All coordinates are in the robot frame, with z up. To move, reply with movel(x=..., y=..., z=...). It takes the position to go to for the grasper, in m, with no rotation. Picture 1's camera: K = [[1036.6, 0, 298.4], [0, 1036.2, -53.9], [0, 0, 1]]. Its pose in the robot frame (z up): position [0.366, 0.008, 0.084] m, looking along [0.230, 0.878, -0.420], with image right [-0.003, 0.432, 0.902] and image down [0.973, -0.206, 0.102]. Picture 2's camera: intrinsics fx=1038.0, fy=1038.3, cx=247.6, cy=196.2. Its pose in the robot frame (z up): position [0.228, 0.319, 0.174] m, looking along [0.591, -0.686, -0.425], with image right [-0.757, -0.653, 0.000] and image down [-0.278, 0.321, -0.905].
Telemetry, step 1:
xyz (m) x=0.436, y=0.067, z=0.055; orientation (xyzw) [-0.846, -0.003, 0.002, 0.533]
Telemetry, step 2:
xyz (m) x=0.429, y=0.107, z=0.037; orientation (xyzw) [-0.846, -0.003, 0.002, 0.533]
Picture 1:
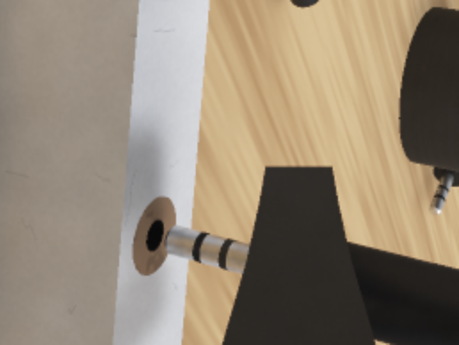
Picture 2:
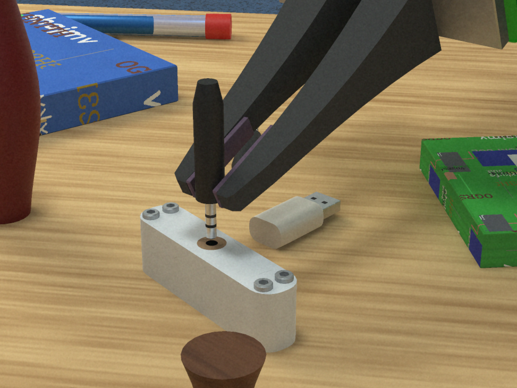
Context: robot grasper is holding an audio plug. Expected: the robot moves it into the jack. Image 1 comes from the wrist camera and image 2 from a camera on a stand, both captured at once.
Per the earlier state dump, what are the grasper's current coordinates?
x=0.429, y=0.107, z=0.037

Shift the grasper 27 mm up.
movel(x=0.429, y=0.107, z=0.064)

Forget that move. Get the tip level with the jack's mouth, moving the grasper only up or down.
movel(x=0.429, y=0.107, z=0.035)
